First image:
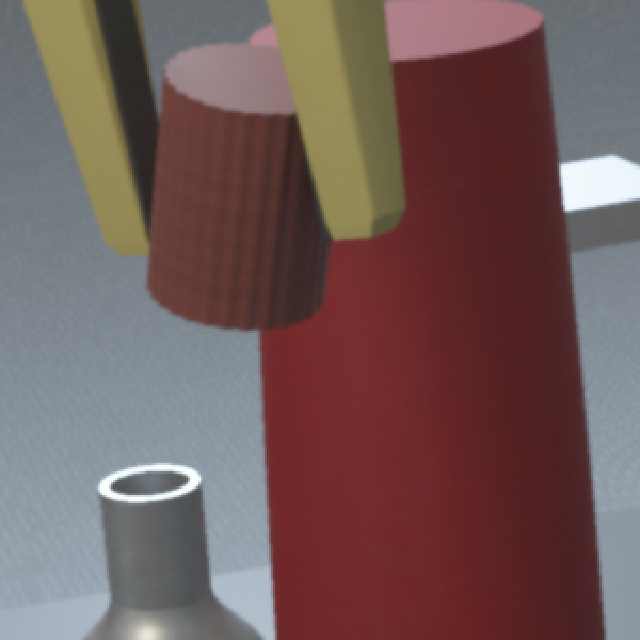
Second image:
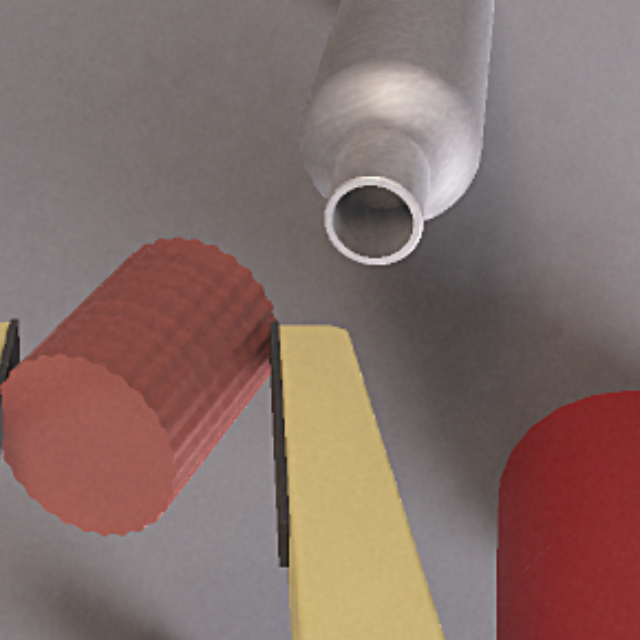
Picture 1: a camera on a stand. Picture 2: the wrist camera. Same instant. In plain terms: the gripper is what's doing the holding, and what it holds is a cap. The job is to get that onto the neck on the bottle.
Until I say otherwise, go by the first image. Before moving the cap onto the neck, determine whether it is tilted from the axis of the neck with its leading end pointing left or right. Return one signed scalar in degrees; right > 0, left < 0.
-10
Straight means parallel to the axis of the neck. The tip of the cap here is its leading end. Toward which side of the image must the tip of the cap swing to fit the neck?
Right
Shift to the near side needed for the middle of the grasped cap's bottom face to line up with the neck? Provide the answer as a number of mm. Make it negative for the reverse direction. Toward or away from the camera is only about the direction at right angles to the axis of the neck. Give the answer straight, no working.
-11.1
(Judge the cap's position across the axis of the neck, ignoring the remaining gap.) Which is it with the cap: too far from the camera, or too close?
Too close to the camera, 11.1 mm.
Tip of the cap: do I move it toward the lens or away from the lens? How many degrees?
Toward the lens, 10°
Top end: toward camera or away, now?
toward
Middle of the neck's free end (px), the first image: [149, 483]
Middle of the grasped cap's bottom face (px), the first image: [235, 291]
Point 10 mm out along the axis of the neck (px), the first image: [140, 395]
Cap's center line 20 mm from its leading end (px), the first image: [252, 111]
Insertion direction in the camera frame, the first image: [0.10, 0.94, 0.33]
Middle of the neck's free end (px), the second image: [372, 222]
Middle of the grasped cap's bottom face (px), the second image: [195, 319]
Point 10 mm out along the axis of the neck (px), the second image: [363, 265]
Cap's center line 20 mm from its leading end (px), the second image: [101, 425]
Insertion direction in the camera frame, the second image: [0.19, -0.35, 0.92]
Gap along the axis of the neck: 23.8 mm
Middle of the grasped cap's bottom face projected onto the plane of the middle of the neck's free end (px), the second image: [235, 211]
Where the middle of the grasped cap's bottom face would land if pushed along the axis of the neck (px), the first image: [255, 507]
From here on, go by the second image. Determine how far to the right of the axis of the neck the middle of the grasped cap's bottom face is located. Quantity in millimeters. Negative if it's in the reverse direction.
-15.1
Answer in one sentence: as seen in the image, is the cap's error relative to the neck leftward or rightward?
Its error is leftward.
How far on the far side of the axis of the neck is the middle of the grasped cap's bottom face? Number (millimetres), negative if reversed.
3.8
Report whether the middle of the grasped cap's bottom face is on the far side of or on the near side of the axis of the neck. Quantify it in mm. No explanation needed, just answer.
Far side, 3.8 mm
